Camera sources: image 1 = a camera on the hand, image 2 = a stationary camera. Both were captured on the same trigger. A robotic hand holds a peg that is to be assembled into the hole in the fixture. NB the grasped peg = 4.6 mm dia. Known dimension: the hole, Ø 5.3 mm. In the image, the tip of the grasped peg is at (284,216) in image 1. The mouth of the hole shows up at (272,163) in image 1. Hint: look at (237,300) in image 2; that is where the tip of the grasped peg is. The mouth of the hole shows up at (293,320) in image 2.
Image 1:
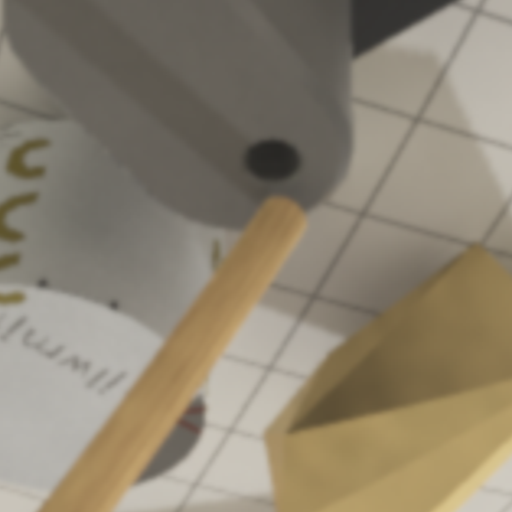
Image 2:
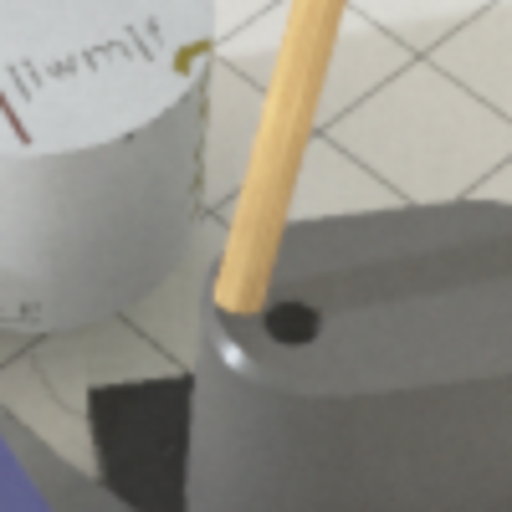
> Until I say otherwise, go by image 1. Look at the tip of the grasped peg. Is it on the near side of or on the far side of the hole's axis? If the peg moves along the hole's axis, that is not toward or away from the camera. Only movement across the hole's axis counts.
far side
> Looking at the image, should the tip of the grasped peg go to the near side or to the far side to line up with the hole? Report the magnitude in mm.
near side, 5.2 mm
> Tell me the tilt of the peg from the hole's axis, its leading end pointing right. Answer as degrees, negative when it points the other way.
+22.1
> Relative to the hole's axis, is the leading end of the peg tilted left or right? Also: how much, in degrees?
right, 22.1°
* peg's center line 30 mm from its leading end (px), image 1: (127,441)
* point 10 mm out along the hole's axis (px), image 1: (267,237)
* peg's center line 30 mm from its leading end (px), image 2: (314,19)
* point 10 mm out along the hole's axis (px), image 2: (301,253)
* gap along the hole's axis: 1.6 mm
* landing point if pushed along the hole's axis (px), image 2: (236,310)
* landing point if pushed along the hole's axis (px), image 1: (285,204)
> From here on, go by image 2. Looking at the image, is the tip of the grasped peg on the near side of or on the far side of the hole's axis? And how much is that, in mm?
far side, 0.5 mm
